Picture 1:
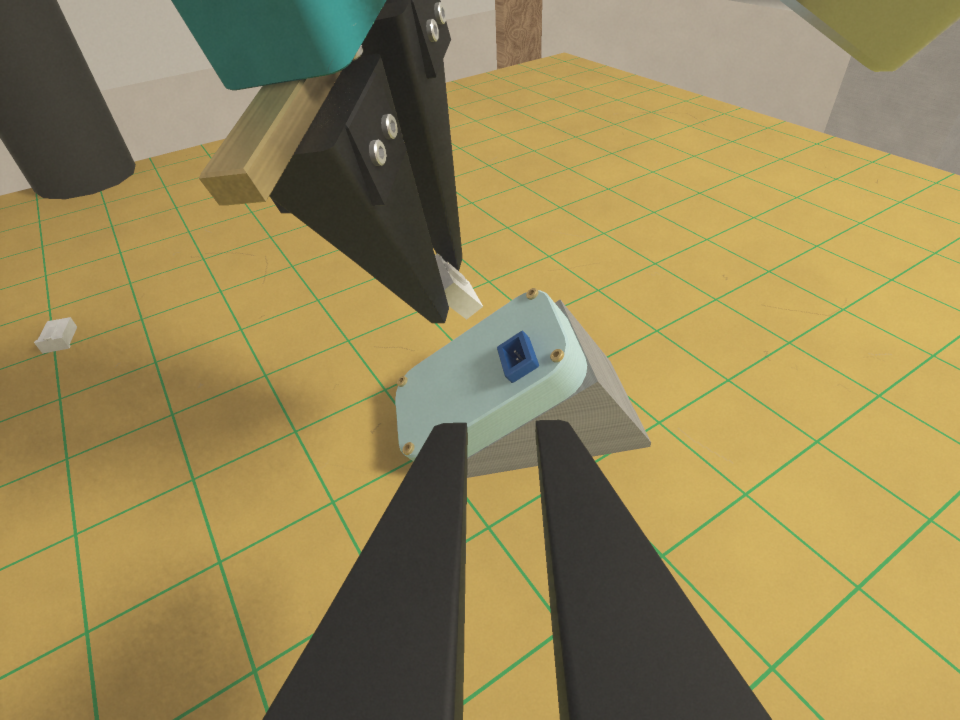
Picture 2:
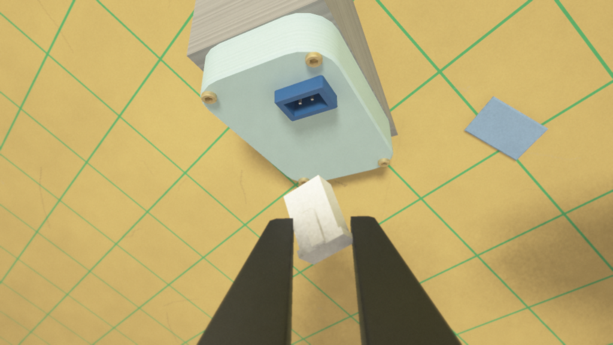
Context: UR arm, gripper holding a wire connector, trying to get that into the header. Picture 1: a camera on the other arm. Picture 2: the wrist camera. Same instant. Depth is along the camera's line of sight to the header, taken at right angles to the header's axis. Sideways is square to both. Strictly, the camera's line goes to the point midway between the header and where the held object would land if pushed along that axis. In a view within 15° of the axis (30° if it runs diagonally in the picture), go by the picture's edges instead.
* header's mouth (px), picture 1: [513, 352]
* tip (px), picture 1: [468, 300]
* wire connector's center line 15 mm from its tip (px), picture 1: [442, 280]
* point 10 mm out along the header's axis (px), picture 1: [497, 336]
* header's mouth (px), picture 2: [306, 105]
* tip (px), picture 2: [307, 189]
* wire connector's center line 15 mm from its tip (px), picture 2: [323, 237]
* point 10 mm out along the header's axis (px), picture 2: [306, 132]
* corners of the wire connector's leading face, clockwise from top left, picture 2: [283, 195], [318, 174], [330, 183], [296, 203]
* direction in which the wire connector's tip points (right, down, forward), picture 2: [-0.28, -0.77, 0.57]
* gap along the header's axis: 29 mm
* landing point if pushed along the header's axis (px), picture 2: [305, 101]
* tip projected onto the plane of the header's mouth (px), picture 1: [517, 351]

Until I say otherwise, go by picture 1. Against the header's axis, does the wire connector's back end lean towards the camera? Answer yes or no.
yes

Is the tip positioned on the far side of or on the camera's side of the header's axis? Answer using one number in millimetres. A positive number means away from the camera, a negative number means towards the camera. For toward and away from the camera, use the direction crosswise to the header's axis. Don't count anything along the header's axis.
-1

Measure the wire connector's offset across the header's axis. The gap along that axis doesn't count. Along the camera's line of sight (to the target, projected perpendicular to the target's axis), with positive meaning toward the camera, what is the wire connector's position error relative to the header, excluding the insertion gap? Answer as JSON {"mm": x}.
{"mm": 1}

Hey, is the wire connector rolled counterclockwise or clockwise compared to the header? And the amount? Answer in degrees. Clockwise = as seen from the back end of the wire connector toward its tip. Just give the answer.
counterclockwise, 5°

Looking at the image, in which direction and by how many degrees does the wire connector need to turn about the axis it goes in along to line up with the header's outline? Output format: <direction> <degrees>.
clockwise 5

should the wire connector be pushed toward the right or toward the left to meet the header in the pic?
toward the left

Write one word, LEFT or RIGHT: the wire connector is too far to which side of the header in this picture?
RIGHT

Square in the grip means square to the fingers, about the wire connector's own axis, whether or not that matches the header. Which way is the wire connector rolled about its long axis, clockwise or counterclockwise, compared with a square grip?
counterclockwise
